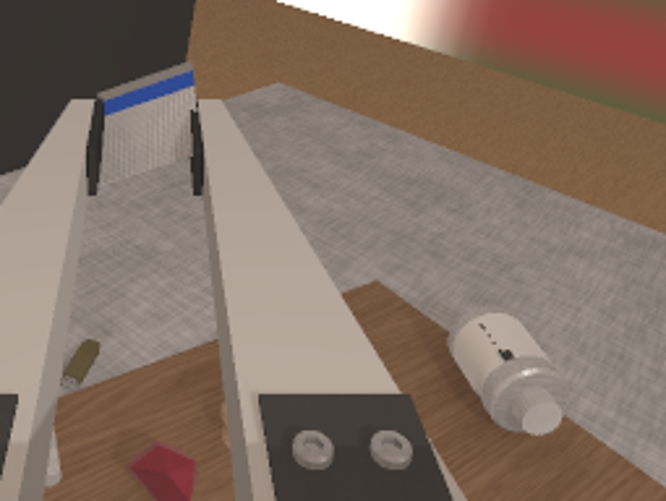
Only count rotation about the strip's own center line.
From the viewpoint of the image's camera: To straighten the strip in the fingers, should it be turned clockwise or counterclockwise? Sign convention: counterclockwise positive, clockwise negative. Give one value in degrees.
-23
